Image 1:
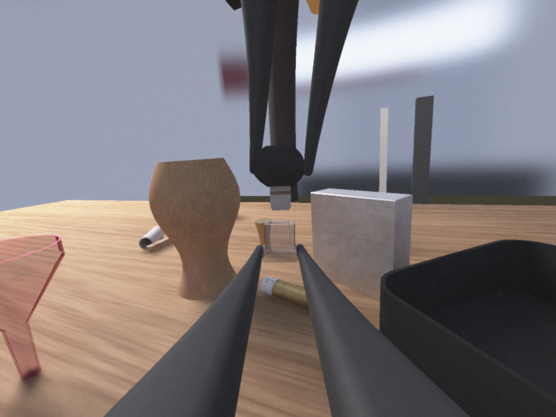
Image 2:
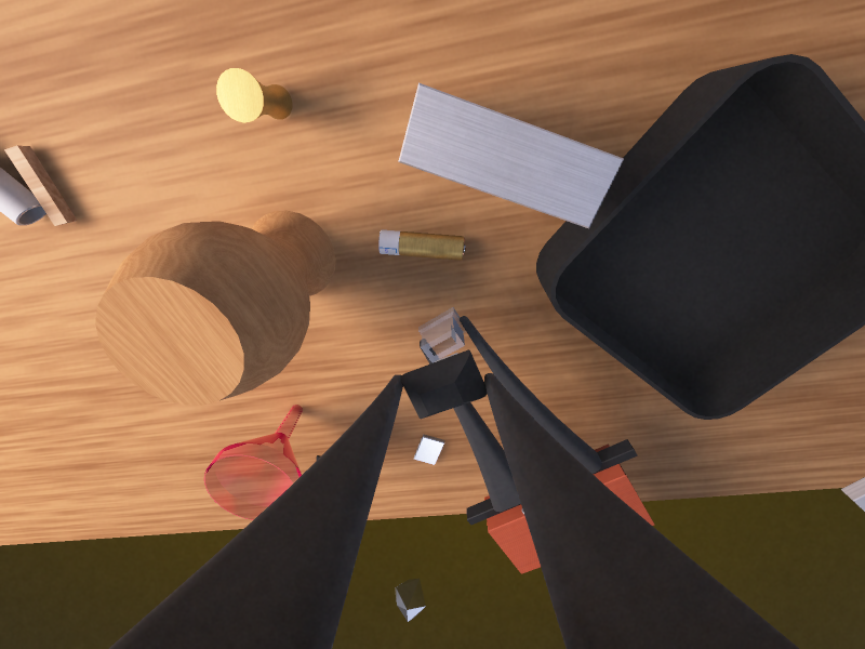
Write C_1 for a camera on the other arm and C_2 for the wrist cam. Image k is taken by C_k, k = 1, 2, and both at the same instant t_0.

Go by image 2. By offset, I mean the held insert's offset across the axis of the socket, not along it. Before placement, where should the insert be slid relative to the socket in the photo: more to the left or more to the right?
It should be slid more to the left.

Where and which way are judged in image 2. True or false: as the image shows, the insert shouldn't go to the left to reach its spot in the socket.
False

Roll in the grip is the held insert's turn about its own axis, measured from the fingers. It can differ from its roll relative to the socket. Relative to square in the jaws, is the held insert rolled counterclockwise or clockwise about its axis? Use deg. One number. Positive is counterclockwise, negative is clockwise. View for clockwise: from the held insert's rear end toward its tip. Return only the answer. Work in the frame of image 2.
23

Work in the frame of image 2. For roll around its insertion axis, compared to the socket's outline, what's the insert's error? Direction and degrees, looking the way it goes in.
Clockwise 8°

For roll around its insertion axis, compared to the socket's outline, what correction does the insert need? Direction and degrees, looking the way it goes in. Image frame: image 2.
Counterclockwise 8°

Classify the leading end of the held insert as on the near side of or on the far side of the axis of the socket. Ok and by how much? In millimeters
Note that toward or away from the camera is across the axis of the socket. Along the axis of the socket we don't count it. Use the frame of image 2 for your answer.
2.3 mm to the far side

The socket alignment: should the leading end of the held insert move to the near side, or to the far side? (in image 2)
near side

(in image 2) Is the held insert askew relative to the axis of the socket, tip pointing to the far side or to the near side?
far side

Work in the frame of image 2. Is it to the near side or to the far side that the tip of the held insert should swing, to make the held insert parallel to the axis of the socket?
near side

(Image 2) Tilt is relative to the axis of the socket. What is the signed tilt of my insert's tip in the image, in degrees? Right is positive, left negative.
5°

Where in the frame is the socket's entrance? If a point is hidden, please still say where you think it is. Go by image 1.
(279,222)

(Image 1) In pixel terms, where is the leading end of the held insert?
(281,210)

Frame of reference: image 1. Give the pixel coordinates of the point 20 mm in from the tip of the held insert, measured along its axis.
(279,176)

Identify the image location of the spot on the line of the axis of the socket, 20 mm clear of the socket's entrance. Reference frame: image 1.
(278,190)

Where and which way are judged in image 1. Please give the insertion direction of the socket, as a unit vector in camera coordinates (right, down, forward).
[0.02, 0.98, 0.21]

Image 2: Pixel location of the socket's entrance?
(442,346)

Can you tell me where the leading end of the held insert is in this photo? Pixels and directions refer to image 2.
(448,359)

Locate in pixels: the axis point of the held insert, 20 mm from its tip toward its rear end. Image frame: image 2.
(445,378)

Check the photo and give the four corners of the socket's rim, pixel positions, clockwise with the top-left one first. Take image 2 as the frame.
(429,349), (451,336), (456,343), (434,356)

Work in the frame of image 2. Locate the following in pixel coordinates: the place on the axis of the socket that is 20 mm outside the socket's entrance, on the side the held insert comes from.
(443,368)

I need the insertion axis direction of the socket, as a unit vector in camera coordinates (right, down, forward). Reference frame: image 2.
[0.02, -0.41, 0.91]

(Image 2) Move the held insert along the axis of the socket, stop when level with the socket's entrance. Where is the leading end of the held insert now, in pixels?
(448,350)

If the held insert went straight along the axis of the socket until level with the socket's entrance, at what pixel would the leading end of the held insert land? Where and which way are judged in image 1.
(281,224)

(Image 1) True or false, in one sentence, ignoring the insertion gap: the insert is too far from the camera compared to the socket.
False, it is not too far from the camera.

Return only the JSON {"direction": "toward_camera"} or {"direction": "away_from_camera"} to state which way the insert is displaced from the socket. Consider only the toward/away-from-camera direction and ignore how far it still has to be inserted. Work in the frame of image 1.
{"direction": "toward_camera"}
